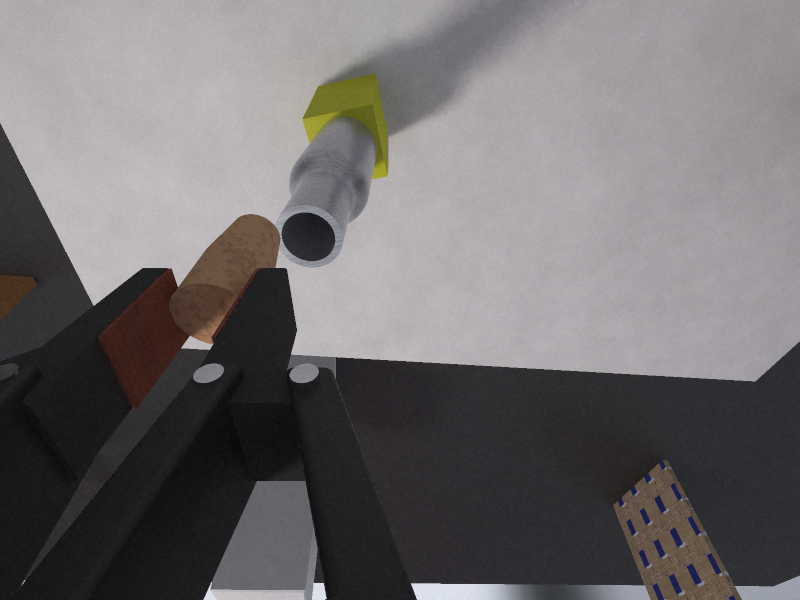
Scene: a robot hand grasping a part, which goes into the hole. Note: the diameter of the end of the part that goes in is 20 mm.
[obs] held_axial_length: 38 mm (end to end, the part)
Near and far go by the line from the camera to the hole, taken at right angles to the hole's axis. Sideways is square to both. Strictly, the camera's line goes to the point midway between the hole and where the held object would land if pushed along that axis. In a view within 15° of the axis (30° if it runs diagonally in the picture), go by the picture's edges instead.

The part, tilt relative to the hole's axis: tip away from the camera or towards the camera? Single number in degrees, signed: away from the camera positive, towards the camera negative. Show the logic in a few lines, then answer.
Tip at (256, 235)
30 mm back along its center line: (225, 295)
If it were straight, that would be at (222, 285)
The difference has a component of 8.4 px away from the camera
At about 2.97 px/mm, that's 8.4 / 2.97 = 2.8 mm
Its back end leans asin(2.8 / 30) = 5° that way, so its tip points towards the camera
So: -5

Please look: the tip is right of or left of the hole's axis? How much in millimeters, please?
15.6 mm left

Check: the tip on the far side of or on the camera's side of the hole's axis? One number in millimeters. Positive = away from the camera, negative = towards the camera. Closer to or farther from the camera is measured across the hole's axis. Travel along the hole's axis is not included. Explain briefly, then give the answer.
Tip at (256, 235), hole at (308, 237)
Gap along the axis ≈ 21.6 mm
Pushed straight in, it lands at (273, 209)
Its miss has a component of 7.5 px towards the camera
Scale that way ≈ 2.38 px/mm
Offset = 7.5 / 2.38 = 3.2 mm
So: -3.2

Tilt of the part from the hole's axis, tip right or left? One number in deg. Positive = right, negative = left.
-3

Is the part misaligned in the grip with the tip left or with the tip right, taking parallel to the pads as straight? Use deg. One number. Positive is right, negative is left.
0
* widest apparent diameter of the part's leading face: 50 px
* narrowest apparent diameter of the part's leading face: 38 px
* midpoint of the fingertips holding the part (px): (222, 301)
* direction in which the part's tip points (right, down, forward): [0.01, -0.65, 0.76]
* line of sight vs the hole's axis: 28°
